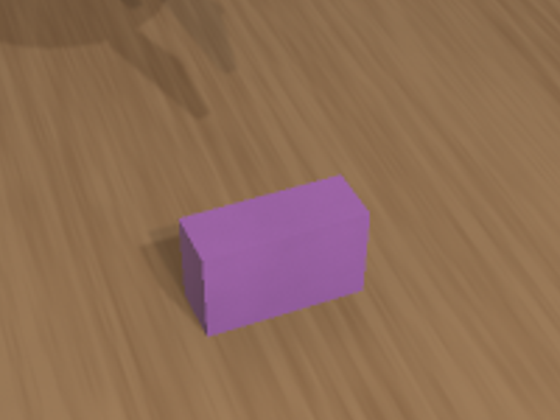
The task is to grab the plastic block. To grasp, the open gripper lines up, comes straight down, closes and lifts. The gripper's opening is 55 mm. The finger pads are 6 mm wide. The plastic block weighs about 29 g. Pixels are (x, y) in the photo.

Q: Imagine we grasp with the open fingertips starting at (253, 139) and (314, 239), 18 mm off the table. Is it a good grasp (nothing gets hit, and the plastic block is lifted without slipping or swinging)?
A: No.
